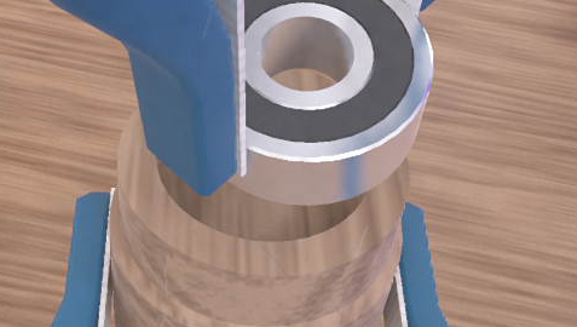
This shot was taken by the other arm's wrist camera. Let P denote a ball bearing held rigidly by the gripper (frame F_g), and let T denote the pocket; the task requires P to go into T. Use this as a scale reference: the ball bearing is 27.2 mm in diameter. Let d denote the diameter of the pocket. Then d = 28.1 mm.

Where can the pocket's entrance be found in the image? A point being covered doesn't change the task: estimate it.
(263, 156)
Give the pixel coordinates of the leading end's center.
(302, 103)
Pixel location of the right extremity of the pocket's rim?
(370, 172)
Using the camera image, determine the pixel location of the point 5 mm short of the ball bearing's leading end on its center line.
(304, 77)
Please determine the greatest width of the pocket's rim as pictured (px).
215
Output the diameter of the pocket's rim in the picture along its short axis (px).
154
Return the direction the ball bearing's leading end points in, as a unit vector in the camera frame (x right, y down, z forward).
[0.04, 0.54, 0.84]
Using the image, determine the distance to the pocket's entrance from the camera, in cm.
11.1 cm
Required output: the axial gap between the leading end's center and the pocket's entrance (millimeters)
13
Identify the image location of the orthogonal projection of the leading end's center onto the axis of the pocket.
(273, 82)
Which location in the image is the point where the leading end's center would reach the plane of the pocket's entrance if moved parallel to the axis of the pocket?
(289, 177)
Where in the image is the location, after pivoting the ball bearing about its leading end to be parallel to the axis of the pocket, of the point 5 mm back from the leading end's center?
(307, 70)
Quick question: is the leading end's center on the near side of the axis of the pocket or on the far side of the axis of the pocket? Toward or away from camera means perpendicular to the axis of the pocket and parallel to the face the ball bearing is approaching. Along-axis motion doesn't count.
Near side
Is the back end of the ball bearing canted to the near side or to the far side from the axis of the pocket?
Near side
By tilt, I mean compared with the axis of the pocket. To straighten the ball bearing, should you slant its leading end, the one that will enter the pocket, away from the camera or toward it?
toward
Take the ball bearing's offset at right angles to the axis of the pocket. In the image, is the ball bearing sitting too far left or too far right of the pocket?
Right
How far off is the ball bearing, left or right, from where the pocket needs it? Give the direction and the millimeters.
4 mm right
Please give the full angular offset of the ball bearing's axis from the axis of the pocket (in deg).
13
